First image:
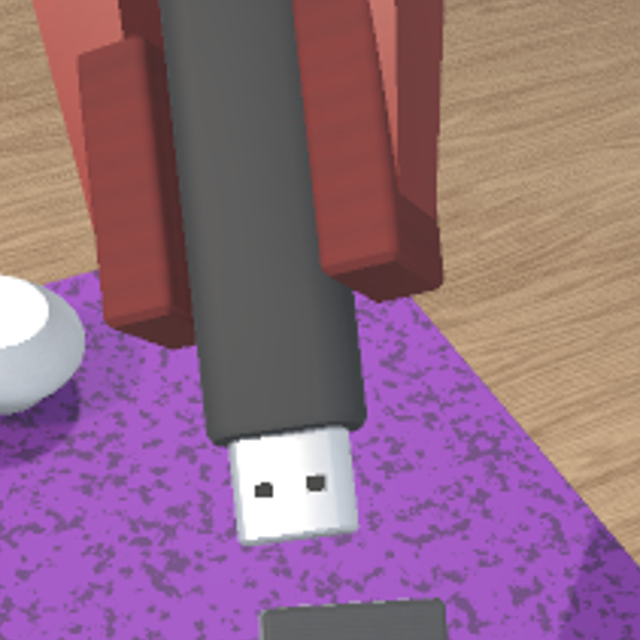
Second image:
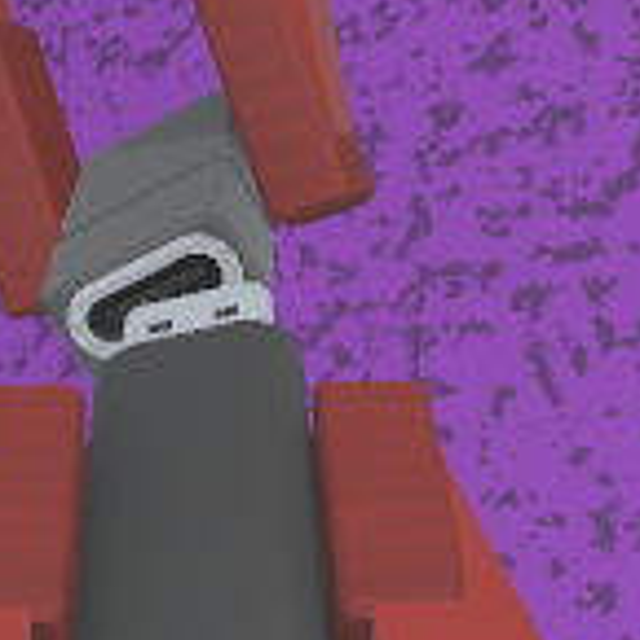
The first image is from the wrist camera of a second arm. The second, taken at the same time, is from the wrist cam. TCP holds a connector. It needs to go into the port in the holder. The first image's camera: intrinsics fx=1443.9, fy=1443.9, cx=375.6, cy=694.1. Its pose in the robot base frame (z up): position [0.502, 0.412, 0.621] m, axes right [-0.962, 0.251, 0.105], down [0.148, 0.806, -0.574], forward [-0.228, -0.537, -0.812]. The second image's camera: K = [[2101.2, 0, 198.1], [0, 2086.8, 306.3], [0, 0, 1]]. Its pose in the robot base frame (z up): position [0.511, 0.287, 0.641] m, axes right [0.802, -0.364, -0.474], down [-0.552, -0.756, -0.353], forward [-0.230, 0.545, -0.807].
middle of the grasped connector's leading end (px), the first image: (299, 538)
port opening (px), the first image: (349, 603)
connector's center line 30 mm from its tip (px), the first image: (251, 97)
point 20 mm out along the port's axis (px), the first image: (330, 305)
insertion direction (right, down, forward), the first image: [0.06, 1.00, 0.06]
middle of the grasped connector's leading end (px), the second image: (198, 311)
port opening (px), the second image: (154, 298)
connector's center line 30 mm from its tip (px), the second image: (201, 633)
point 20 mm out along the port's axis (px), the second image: (121, 467)
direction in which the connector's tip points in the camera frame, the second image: [0.00, -0.46, 0.89]
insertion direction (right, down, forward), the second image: [0.06, -0.42, 0.90]
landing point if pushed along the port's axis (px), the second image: (203, 277)
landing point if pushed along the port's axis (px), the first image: (303, 606)

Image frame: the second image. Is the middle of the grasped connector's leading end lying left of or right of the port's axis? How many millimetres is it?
right, 2.6 mm

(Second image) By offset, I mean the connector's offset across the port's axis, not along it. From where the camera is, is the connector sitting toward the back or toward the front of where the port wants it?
front

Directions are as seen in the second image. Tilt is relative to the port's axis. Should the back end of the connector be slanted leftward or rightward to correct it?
It should be slanted leftward.

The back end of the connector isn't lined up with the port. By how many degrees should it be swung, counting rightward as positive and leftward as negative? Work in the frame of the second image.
-4.2°

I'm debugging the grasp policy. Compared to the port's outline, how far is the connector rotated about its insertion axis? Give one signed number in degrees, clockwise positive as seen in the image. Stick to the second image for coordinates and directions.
16.1°

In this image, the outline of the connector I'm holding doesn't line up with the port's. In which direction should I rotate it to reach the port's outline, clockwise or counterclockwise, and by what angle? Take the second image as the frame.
Counterclockwise, 16.1°.

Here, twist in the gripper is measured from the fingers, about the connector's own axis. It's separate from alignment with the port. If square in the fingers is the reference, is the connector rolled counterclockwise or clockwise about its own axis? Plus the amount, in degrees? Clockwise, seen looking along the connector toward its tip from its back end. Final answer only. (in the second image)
counterclockwise, 13.8 degrees

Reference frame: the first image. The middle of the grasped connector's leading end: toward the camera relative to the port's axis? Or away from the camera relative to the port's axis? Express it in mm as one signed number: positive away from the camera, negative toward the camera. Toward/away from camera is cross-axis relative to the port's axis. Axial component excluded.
-0.1
